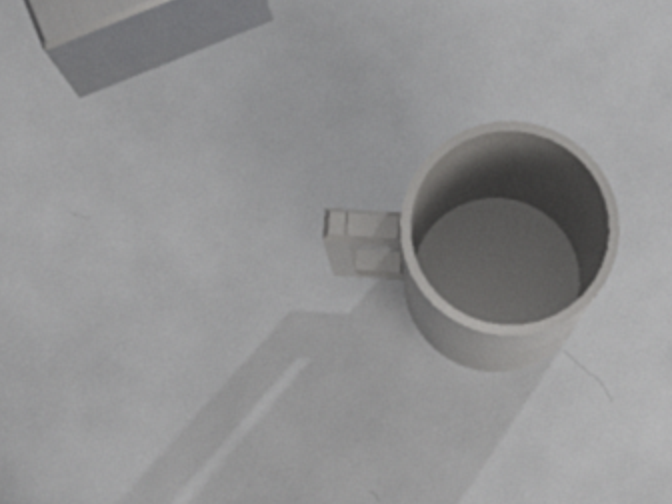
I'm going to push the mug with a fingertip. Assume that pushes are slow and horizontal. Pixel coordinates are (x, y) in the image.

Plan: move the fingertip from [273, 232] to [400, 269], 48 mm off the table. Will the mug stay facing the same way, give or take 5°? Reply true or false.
false

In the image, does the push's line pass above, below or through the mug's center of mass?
Below it

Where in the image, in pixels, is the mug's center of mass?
[484, 259]

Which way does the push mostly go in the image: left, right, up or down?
right
